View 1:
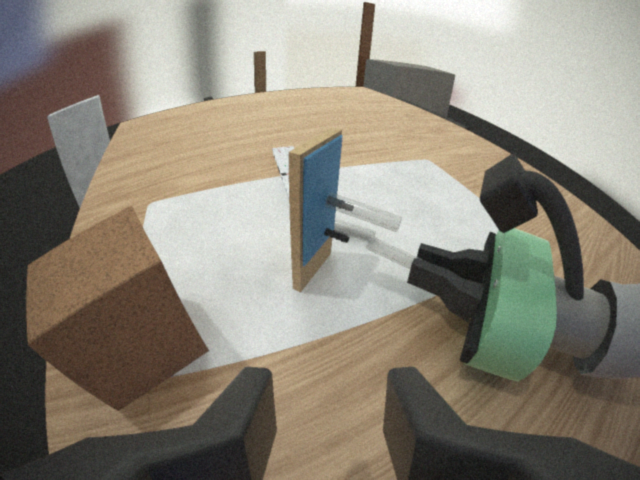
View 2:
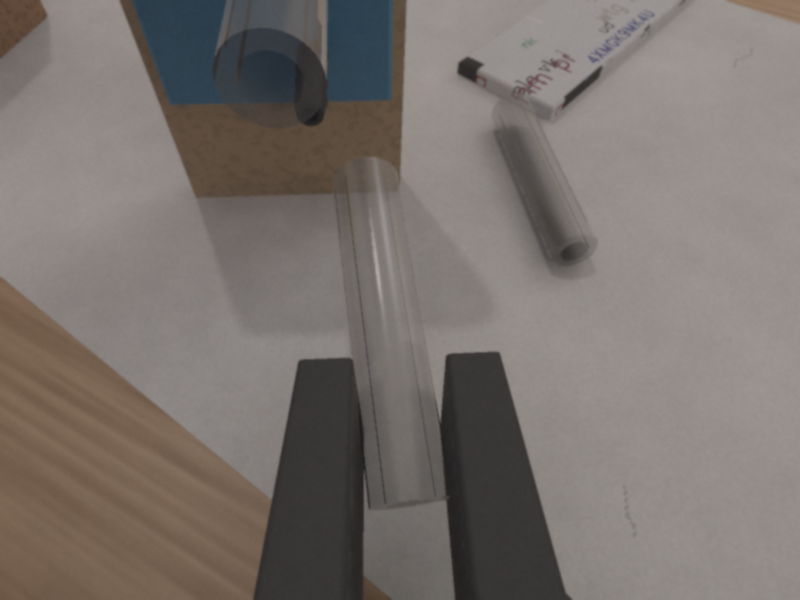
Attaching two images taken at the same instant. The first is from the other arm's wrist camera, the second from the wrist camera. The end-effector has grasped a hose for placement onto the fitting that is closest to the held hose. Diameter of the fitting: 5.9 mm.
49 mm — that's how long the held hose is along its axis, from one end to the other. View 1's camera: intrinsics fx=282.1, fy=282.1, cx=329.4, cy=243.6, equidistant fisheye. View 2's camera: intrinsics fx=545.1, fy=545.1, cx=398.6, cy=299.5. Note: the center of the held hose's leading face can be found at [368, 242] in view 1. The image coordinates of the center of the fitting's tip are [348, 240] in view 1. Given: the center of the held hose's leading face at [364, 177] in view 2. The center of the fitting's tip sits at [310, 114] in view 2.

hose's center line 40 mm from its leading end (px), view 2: [400, 429]
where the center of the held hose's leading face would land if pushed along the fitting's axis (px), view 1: [352, 236]
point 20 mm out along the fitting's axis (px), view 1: [374, 250]
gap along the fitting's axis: 1.24 cm
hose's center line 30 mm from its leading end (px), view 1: [406, 259]

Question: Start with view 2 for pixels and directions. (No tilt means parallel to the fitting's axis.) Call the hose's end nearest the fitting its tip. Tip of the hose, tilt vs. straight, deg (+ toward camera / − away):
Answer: 9°

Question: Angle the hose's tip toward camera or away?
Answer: away
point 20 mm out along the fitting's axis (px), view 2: [307, 201]

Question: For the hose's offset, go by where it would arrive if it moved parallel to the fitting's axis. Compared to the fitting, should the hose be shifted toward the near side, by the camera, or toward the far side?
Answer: Toward the near side, 2.1 mm.

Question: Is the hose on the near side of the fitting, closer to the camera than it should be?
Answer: No

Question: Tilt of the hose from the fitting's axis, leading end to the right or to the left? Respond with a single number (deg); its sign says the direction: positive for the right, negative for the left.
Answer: -5

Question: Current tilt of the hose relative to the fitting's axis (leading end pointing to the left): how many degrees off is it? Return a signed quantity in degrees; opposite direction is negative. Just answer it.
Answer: 5
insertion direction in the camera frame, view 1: [-0.88, -0.35, 0.31]

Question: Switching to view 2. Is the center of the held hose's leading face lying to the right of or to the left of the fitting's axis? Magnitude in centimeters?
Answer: right, 0.87 cm

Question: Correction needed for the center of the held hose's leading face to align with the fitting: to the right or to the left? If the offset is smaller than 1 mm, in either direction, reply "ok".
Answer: left
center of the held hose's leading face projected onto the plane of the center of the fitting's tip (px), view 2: [362, 127]
